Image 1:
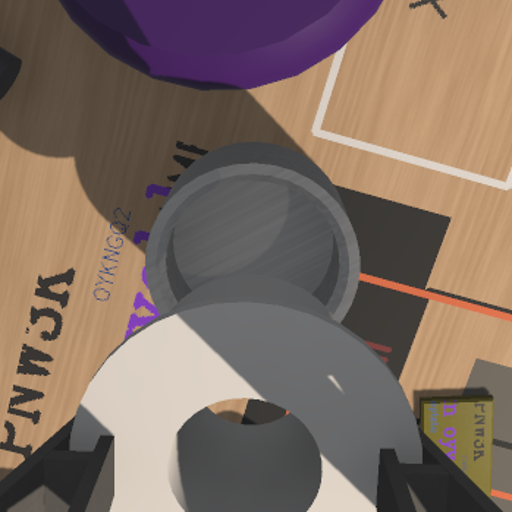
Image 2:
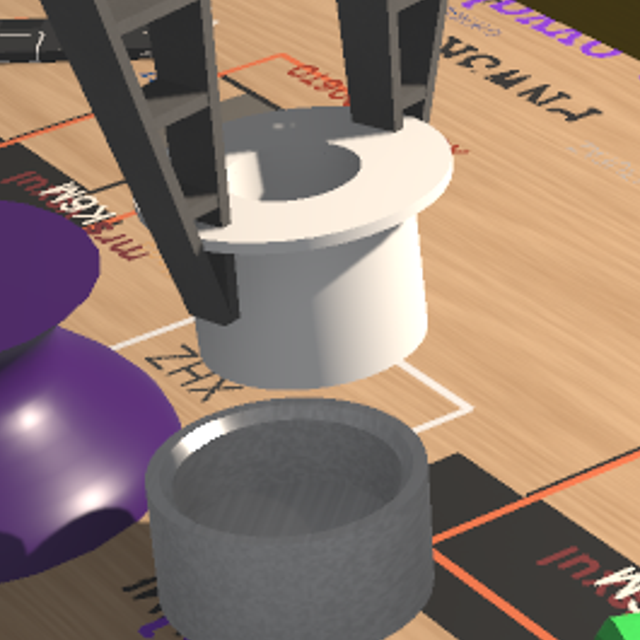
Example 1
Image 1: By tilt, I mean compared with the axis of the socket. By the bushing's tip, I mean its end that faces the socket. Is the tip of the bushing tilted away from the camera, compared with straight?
Yes
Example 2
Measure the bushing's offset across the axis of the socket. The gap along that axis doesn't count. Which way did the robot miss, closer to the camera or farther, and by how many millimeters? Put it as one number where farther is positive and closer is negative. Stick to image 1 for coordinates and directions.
+8.9 mm
